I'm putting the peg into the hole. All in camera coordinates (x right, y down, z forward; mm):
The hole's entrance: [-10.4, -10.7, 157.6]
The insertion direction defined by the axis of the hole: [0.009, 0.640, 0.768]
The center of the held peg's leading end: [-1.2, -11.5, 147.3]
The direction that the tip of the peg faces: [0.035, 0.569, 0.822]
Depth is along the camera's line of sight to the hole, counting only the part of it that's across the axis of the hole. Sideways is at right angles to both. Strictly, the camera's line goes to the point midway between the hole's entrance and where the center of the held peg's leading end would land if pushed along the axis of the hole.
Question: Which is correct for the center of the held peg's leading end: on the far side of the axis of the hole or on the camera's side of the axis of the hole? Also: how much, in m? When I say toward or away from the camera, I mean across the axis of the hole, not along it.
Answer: camera's side, 0.0066 m

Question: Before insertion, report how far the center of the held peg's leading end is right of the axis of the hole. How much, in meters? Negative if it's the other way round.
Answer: 0.0089

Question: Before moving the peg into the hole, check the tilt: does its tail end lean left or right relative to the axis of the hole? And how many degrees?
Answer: left, 2°

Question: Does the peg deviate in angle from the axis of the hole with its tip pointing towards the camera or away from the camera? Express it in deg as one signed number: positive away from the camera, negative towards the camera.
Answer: 5
